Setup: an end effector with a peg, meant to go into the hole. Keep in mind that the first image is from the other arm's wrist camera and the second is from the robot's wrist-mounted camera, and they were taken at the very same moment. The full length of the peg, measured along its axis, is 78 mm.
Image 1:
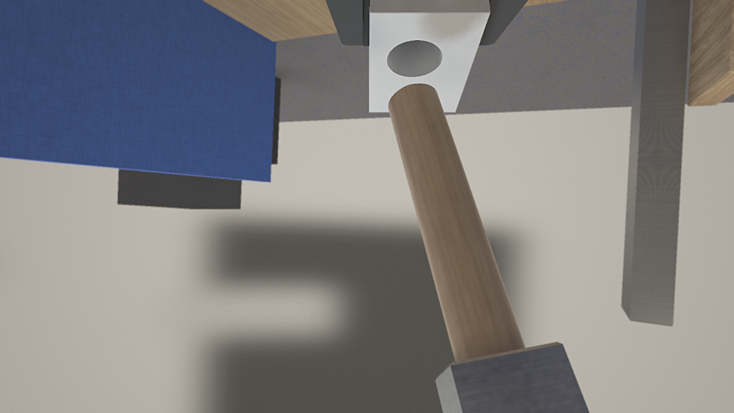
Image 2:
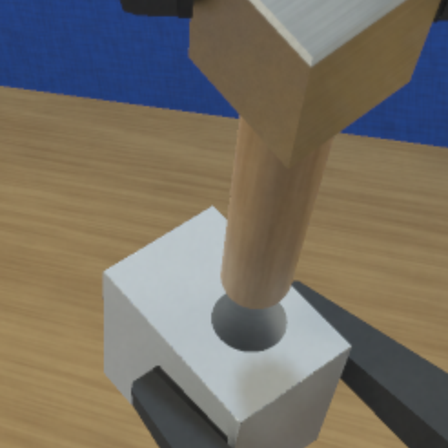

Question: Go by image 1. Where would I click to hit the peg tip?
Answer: (411, 97)

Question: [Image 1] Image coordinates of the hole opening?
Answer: (414, 59)

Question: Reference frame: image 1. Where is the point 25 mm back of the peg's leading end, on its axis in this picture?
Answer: (439, 189)

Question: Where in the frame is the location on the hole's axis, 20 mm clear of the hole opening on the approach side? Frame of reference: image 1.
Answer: (418, 134)

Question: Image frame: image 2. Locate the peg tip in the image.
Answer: (255, 279)

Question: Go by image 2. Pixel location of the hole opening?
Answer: (249, 319)

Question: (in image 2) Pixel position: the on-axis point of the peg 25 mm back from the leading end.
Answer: (270, 209)

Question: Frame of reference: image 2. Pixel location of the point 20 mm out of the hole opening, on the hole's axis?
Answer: (264, 246)

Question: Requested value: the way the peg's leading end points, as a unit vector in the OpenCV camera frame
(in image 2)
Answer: [0.00, 0.26, 0.96]

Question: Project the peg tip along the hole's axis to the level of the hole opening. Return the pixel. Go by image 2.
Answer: (248, 311)

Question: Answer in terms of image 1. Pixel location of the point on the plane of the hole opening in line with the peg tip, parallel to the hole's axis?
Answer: (409, 63)

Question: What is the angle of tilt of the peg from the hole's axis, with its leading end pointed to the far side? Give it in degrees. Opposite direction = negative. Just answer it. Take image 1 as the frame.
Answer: +7

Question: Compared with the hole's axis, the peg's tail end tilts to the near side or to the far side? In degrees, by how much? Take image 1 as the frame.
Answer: 7 degrees to the near side

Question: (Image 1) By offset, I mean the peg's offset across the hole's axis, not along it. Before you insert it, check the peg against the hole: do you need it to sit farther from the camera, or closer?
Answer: Closer

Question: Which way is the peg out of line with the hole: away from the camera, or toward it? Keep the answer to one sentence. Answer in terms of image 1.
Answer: It is out of line away from the camera.

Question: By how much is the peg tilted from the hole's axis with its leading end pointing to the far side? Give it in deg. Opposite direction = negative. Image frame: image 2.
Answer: +13

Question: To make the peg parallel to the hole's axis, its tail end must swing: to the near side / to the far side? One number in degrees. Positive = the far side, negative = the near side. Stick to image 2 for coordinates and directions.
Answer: +13

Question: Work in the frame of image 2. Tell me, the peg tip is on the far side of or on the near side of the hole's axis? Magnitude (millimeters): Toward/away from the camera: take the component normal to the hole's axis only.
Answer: 1.5 mm to the far side

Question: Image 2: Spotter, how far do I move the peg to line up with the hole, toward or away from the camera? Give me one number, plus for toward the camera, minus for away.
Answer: +1.5 mm
